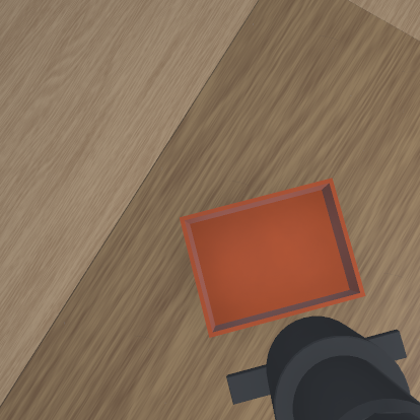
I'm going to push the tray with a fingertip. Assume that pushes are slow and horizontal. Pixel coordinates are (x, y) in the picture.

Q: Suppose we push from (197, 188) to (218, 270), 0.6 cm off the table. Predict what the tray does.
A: It slides, and turns counterclockwise by about 30° (seen from above).
